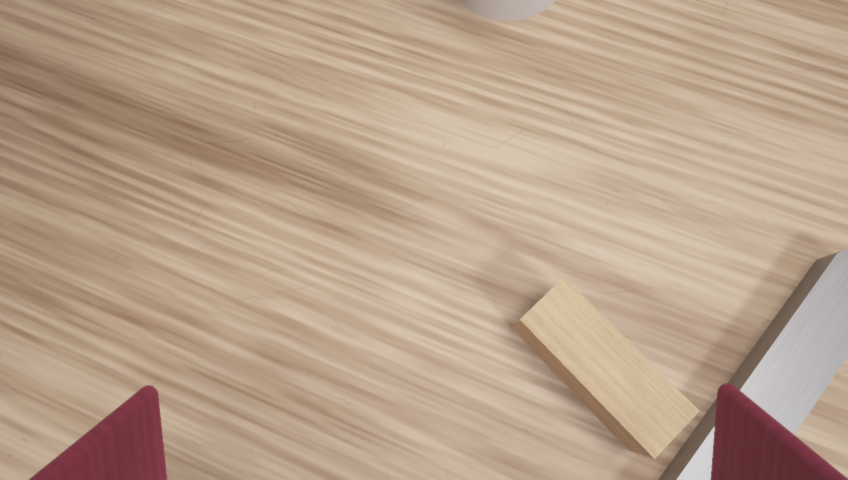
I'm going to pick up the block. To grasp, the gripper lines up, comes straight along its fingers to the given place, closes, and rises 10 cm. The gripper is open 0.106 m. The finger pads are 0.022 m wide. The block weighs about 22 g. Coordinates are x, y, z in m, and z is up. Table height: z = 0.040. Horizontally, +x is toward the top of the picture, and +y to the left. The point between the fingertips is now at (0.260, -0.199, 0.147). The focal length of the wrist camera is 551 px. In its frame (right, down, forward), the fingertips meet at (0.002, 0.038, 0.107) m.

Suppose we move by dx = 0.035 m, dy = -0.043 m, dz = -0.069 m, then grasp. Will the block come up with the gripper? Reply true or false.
false
